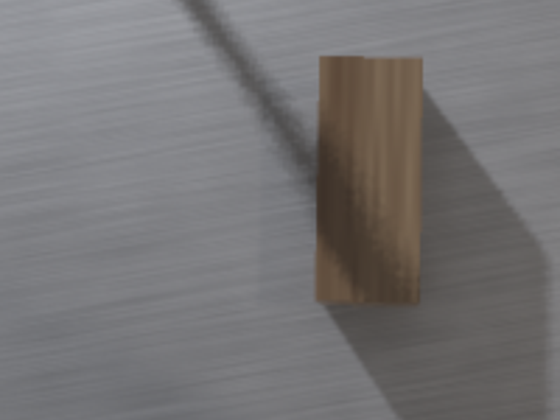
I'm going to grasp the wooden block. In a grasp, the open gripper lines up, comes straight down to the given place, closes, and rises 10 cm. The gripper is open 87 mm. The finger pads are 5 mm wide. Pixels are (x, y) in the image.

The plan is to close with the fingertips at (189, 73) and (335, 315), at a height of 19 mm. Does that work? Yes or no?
No
